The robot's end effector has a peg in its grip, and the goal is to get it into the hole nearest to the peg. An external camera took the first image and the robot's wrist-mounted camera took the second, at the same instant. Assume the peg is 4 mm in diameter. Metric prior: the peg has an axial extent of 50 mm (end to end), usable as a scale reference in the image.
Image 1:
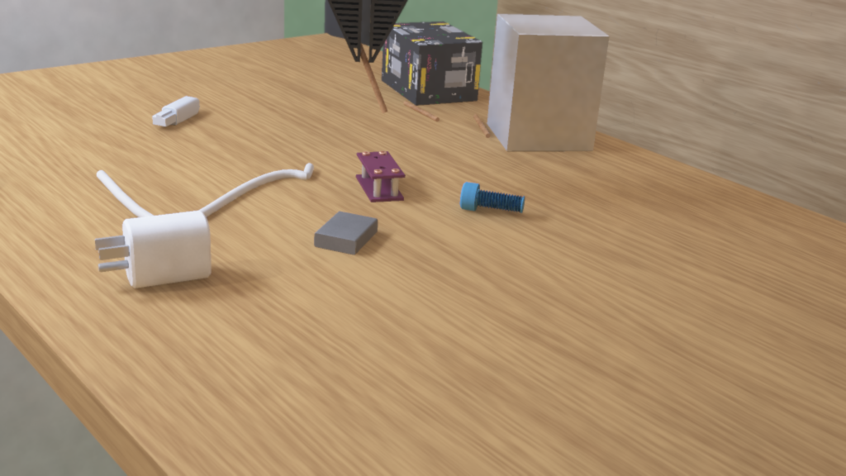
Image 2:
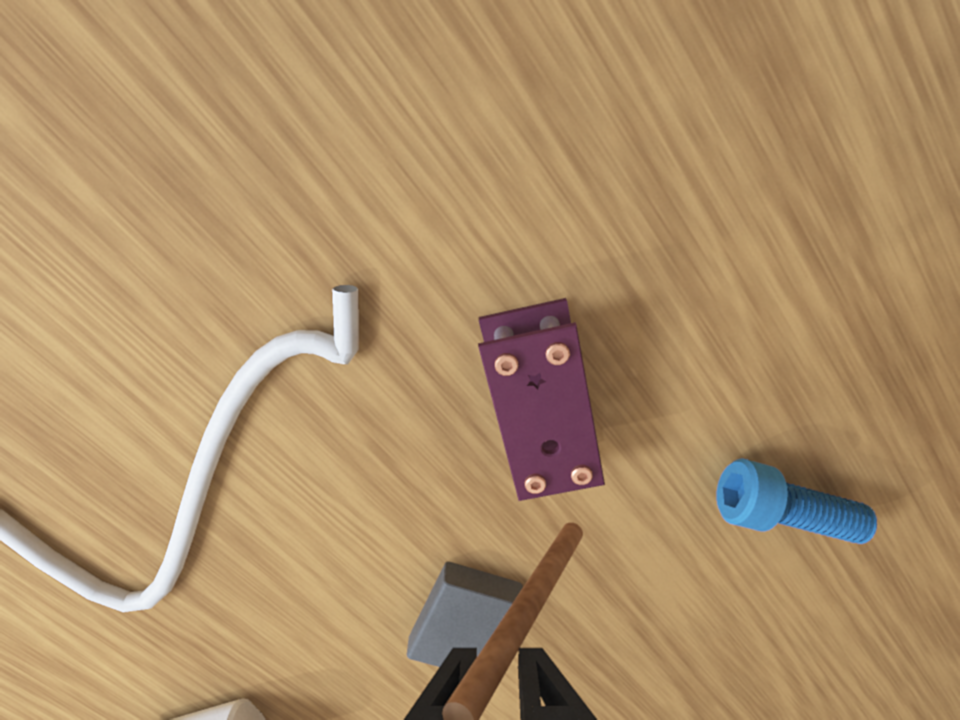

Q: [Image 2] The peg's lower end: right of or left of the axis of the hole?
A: Right

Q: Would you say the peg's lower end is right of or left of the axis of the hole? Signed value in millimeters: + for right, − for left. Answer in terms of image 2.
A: 1.1

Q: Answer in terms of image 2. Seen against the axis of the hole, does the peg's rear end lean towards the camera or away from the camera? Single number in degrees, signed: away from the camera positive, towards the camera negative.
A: -20

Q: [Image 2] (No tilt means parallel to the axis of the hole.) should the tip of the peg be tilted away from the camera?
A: no

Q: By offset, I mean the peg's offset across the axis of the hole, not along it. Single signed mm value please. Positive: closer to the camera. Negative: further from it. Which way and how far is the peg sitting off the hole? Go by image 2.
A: 6.0

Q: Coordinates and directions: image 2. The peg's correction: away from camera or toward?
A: Away from the camera.
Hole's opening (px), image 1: [383, 167]
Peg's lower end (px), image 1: [385, 112]
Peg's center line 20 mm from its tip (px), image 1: [374, 84]
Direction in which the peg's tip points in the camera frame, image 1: [0.36, 0.92, 0.18]
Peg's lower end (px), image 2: [572, 532]
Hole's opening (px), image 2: [550, 448]
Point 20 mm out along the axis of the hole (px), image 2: [560, 499]
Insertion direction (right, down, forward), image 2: [0.00, -0.43, 0.90]
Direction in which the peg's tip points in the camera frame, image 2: [0.40, -0.16, 0.90]
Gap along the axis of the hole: 37.1 mm
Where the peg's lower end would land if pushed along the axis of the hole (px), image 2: [551, 427]
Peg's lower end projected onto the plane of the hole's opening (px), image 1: [382, 164]

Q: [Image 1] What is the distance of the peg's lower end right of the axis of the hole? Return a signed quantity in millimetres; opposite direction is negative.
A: -0.4

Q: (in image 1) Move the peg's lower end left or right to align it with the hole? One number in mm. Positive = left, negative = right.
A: -0.4

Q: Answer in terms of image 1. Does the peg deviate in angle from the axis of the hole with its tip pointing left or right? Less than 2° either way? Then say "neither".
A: Right
